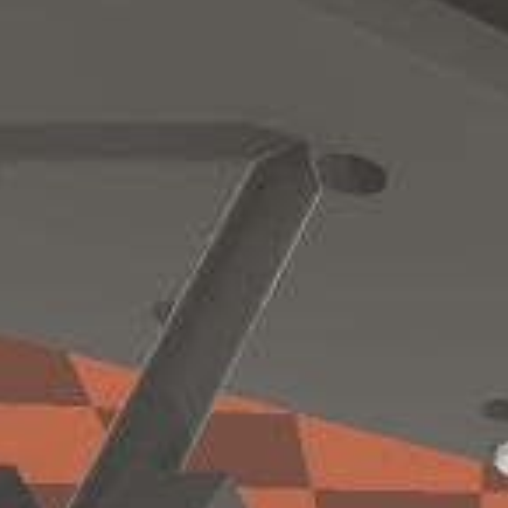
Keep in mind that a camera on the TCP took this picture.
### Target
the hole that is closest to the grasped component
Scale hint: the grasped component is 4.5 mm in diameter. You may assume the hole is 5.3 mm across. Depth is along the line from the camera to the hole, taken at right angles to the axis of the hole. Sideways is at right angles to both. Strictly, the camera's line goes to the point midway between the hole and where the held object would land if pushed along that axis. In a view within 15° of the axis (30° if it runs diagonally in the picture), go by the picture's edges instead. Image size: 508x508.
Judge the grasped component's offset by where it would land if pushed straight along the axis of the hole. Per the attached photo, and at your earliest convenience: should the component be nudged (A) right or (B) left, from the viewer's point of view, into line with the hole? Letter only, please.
A

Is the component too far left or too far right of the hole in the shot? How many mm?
Left, 3.1 mm

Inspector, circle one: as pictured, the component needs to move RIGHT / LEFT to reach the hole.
Right

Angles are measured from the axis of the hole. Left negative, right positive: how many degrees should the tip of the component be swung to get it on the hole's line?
-12°

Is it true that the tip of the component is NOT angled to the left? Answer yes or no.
yes

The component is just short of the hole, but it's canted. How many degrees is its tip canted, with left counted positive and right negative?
-12°

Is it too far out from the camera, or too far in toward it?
Too far in toward the camera, 2.8 mm.

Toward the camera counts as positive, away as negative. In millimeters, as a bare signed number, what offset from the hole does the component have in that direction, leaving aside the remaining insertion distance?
2.8

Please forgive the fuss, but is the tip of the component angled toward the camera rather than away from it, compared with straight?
Yes
